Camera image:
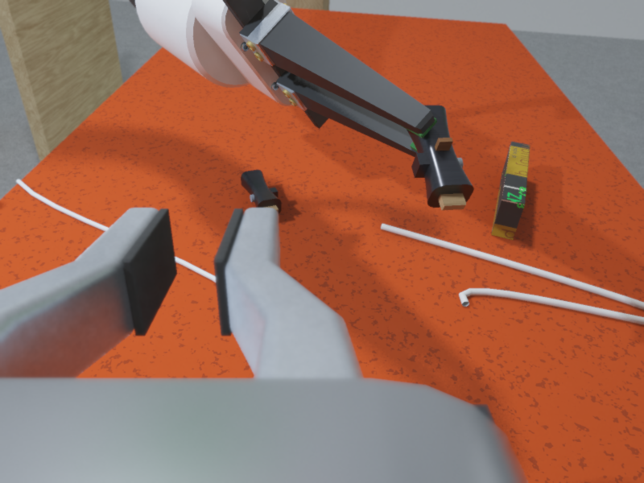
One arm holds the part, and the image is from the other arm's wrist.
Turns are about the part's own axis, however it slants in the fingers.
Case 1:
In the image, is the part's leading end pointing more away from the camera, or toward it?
toward
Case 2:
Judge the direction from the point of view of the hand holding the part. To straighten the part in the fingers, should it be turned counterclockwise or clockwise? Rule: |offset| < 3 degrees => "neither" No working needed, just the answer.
clockwise
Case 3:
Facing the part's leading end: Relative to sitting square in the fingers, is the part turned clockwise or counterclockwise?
clockwise
